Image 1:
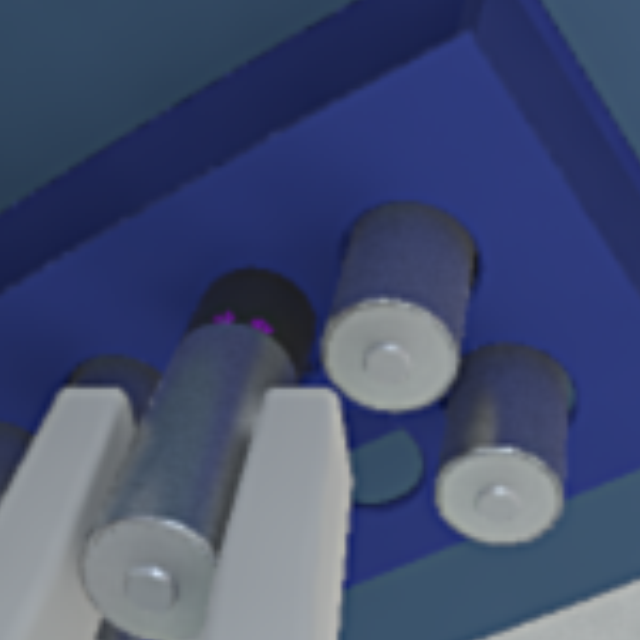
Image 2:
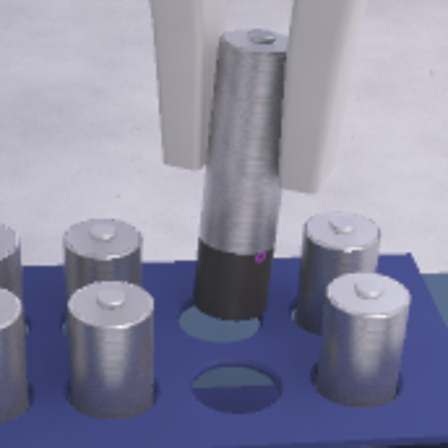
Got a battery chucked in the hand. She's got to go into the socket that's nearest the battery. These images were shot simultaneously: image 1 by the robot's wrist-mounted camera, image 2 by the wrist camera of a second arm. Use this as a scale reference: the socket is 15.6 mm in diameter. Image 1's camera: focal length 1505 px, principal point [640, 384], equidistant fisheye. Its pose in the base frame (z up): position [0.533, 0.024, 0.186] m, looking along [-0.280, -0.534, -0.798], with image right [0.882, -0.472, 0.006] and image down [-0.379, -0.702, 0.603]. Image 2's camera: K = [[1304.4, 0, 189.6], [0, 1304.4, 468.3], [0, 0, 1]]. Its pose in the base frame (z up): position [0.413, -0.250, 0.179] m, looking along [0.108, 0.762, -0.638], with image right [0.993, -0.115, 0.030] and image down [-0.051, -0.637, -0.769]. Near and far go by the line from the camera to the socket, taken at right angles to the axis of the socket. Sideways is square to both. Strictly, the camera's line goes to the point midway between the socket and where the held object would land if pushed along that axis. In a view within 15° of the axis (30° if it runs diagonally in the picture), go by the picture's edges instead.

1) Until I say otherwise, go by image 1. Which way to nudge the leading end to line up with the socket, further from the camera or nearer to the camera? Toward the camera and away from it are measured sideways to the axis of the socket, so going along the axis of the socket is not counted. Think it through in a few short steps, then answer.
Image 1: leading end at [257, 321], socket at [257, 340]
Image 2: leading end at [229, 305], socket at [219, 317]
Let g be the gap along the axis, d the offset away from image 1's camera, and s the offset to the right in image 1
s ≈ -0.7 mm
In image 1 it looks -2.1 mm out along the axis: 0.61 g + 0.79 d = -2.1
In image 2 it looks 2.4 mm out along the axis: 0.84 g - 0.4 d - 0.37 s = 2.4
Solving: g = 0.9 mm, d = -3.4 mm
Answer: further
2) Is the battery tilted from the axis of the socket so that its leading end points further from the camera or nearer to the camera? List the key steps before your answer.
If it were straight, the battery would be seen about 37° from end-on
It's seen about 30° from end-on
Its rear end leans 37 - 30 = 7° nearer to the camera, so its leading end points further from the camera
Answer: further
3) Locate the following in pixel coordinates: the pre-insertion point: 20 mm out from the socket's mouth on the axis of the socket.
[222, 447]
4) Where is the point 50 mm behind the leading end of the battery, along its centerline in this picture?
[153, 584]
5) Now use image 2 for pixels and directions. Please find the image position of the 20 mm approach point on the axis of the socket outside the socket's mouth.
[224, 223]
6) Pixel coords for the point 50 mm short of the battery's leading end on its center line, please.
[261, 40]
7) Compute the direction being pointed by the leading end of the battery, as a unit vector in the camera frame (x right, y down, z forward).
[-0.09, 0.83, 0.55]
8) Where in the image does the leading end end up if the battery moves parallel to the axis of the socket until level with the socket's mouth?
[228, 309]
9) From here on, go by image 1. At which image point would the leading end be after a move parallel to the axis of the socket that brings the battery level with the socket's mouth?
[259, 316]
